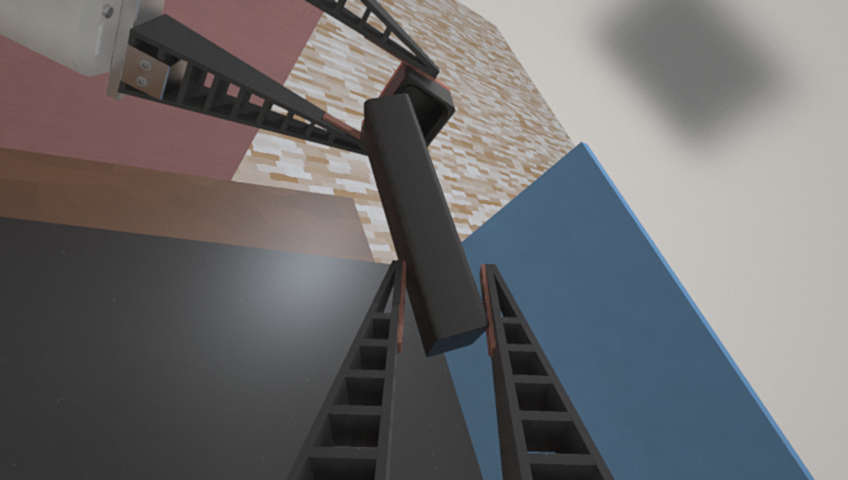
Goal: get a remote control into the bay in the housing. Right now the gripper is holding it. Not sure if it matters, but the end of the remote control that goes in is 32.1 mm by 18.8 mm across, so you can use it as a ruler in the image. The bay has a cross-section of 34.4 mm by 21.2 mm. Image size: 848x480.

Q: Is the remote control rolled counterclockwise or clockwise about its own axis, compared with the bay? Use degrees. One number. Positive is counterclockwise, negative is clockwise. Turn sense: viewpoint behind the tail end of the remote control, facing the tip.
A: 34
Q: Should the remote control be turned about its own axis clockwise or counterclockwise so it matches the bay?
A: Clockwise
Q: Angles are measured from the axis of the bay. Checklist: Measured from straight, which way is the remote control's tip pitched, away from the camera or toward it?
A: The tip is pitched 26° toward the camera.
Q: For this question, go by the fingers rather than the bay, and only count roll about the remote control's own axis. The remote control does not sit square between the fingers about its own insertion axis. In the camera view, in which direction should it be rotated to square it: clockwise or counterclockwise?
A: Counterclockwise
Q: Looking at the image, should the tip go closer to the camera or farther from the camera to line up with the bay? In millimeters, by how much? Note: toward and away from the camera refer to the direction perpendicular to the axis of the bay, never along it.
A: Farther, 9 mm
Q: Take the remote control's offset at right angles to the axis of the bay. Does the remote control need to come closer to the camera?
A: No.
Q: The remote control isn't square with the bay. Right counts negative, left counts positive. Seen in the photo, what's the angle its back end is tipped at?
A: -14°
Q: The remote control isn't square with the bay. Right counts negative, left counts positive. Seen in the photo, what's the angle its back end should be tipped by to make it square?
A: 14°
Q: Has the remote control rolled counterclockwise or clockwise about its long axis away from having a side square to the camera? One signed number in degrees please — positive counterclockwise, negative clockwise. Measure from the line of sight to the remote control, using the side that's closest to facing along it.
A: -13
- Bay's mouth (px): (406, 128)
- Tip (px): (385, 122)
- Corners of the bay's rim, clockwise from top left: (408, 85), (447, 111), (404, 166), (367, 145)
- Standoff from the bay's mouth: 12 mm
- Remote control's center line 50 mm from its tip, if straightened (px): (384, 187)
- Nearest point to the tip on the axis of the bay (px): (407, 140)
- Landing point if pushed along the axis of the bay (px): (385, 111)
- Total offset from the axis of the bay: 12 mm
